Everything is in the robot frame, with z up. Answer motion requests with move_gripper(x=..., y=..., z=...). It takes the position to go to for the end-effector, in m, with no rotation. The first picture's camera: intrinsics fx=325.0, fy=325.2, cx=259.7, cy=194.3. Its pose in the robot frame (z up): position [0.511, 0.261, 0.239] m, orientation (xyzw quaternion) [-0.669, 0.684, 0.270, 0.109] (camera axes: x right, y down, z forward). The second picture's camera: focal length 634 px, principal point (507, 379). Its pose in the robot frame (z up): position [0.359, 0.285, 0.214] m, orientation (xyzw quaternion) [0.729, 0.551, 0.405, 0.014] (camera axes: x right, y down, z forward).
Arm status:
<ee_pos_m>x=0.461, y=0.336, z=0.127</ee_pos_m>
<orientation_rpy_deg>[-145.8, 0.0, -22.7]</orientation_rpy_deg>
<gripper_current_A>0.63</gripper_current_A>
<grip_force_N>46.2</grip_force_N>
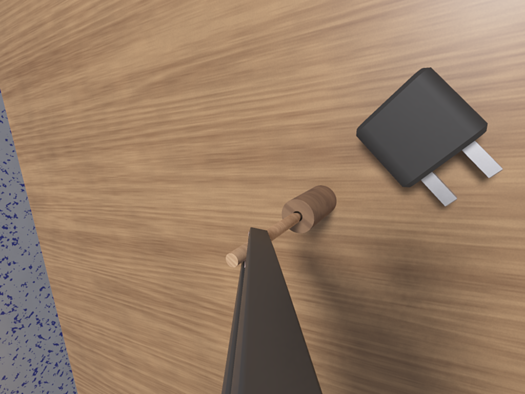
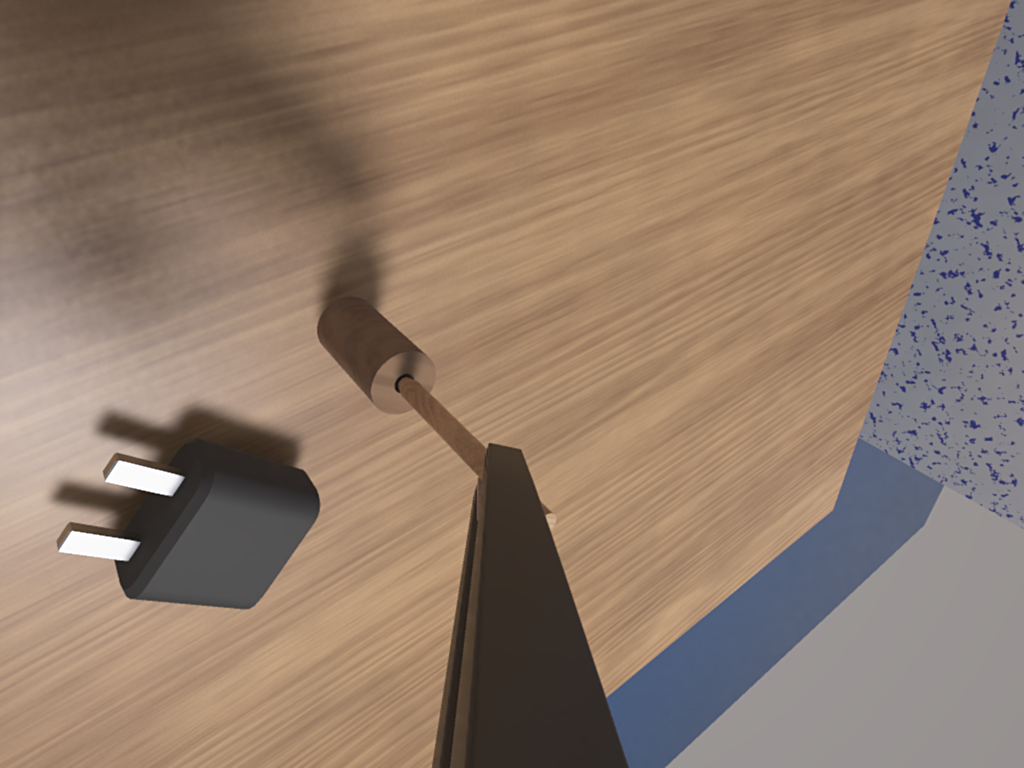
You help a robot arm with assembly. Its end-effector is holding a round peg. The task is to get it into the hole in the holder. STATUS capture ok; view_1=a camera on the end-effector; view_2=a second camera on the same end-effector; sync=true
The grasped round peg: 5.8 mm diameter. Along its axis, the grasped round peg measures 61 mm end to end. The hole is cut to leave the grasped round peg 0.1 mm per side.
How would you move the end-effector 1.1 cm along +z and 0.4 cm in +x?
move_gripper(x=0.465, y=0.336, z=0.138)
